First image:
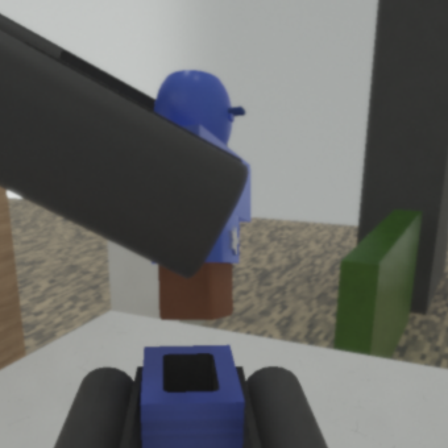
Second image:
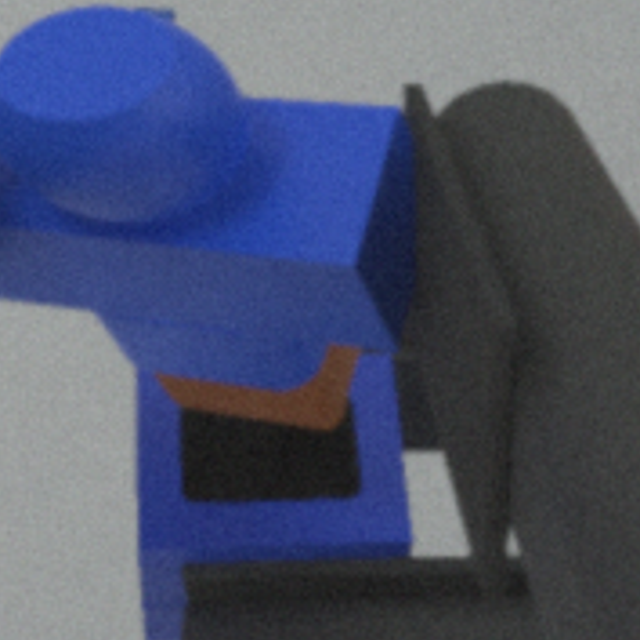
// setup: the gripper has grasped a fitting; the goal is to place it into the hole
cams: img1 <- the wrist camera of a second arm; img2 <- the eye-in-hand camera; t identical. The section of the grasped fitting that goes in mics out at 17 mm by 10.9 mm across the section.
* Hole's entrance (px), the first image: (189, 371)
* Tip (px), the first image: (197, 317)
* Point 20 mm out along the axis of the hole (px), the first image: (189, 280)
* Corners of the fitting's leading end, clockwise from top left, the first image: (159, 320), (186, 314), (232, 315), (211, 320)
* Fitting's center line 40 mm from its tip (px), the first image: (194, 114)
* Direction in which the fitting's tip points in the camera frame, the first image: [0.02, 1.00, 0.07]
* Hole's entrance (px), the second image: (268, 447)
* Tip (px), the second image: (270, 366)
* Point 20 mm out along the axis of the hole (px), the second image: (273, 336)
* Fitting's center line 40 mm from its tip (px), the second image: (113, 111)
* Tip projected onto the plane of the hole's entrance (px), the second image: (267, 431)
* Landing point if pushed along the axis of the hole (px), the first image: (197, 371)

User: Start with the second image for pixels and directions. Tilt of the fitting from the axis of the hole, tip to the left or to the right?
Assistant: Right

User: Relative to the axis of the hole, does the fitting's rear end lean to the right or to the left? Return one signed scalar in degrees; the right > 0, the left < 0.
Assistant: -18.4

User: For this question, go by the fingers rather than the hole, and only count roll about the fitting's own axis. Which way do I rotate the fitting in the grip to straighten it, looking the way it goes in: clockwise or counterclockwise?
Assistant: counterclockwise

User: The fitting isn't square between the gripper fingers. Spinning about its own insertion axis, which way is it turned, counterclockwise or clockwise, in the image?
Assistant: clockwise

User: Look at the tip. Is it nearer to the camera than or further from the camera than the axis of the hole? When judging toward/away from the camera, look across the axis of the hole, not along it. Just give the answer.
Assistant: Further

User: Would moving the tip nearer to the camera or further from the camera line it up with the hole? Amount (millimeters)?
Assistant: Nearer, 1.7 mm

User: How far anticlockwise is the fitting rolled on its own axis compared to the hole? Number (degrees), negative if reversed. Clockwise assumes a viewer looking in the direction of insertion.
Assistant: -20.5

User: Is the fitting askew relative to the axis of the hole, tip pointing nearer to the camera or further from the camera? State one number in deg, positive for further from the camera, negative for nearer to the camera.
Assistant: 2.1

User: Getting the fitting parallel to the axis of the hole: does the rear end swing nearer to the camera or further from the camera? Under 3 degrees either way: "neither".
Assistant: neither

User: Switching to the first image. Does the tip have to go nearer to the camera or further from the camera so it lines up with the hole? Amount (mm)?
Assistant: Nearer, 0.1 mm
